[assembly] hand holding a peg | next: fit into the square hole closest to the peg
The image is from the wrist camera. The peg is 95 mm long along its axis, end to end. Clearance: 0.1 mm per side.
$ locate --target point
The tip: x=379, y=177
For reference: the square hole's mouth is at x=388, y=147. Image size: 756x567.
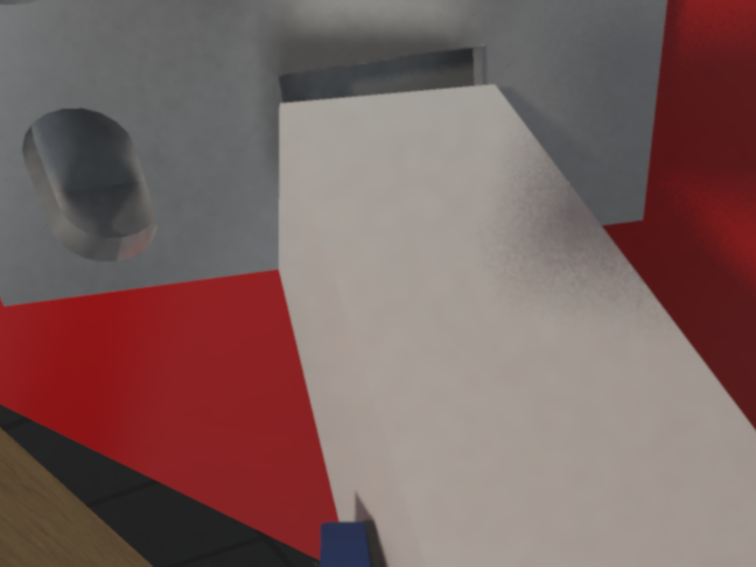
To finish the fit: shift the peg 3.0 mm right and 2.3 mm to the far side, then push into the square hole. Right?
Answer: No. Swing the peg's rear end 7° left and 4° to the near side, pivoting on its tip. Twist it 9° counterclockwise, as seen from its rear end. Then make that move, and slide it straight in.
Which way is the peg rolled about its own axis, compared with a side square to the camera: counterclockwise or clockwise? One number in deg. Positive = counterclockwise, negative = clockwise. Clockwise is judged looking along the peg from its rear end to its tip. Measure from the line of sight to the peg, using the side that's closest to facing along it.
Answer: -23
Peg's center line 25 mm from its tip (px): x=421, y=271
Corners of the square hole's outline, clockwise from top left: x=278, y=78, x=482, y=48, x=486, y=208, x=305, y=233
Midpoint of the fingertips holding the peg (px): x=557, y=536
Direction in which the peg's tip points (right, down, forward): [-0.17, -0.55, 0.82]
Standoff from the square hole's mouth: 12.0 mm
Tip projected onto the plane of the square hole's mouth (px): x=371, y=141
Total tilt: 9°
